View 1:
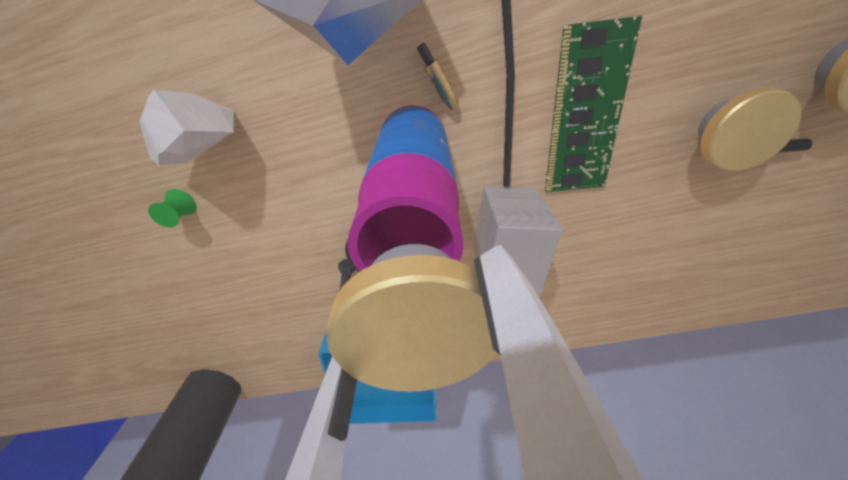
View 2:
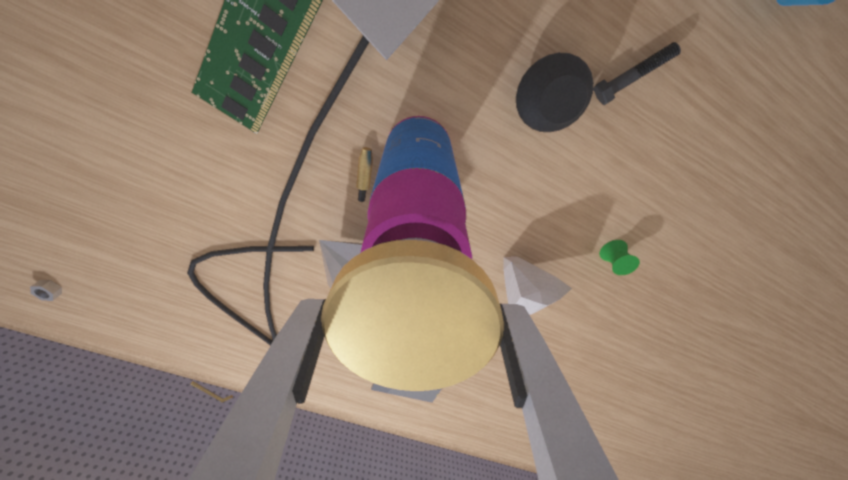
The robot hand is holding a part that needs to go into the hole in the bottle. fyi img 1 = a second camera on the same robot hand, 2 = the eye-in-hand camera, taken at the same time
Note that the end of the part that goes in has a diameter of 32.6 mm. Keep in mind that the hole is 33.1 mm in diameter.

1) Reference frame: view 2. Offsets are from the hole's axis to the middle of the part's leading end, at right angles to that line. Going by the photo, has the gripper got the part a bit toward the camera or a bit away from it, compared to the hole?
A bit toward the camera, 4 mm.

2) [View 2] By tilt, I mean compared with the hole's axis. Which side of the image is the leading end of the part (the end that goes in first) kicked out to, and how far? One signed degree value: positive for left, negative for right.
-2°

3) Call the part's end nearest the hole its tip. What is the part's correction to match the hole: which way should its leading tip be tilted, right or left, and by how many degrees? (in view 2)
Left, 2 degrees

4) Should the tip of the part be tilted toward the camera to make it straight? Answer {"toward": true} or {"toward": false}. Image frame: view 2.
{"toward": true}

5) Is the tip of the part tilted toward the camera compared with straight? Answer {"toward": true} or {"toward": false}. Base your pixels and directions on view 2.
{"toward": false}
